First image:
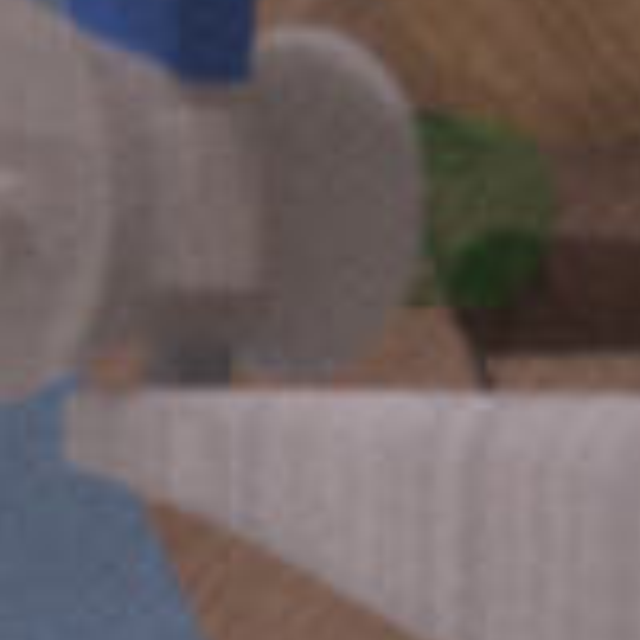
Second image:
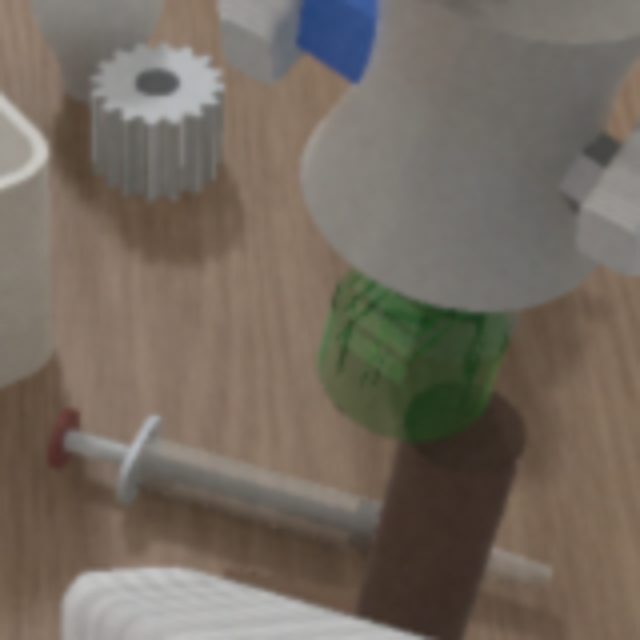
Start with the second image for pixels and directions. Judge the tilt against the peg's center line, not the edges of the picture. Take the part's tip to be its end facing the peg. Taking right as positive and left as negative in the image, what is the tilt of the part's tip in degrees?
-2°

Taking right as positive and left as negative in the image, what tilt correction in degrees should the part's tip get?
2°

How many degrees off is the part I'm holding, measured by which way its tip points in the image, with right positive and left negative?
-2°

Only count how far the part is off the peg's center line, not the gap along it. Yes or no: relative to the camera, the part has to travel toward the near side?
Yes

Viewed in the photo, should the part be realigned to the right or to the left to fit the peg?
Right

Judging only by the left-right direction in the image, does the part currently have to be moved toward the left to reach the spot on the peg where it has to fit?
No

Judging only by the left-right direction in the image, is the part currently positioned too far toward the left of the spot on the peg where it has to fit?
Yes
